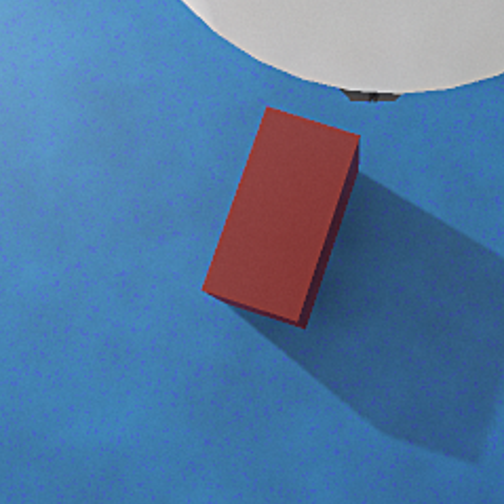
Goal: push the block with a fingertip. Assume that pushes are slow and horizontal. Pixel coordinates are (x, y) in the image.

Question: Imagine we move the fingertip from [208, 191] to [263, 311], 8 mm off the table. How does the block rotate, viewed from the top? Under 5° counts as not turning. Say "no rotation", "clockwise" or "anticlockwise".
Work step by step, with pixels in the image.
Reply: In the image, it goes mostly down.
The center of mass is at [287, 224]. Projected to the push's height, it's at [290, 232].
The push's line passes left of the center of mass.
Pushing down, left of the center of mass, turns it counterclockwise.
Answer: anticlockwise
